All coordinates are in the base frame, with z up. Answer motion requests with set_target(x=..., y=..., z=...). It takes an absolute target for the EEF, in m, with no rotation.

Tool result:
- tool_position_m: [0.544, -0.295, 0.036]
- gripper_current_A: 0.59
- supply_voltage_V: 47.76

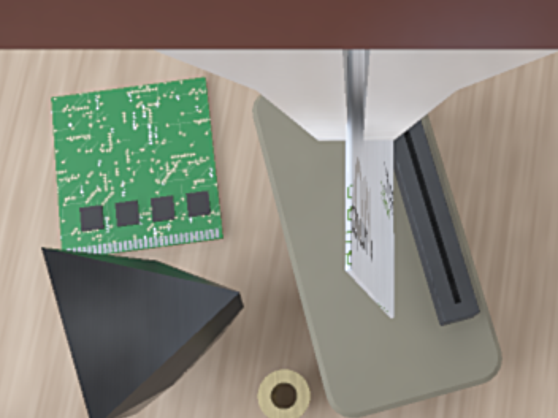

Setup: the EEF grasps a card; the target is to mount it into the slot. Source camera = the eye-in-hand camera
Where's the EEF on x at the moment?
0.544
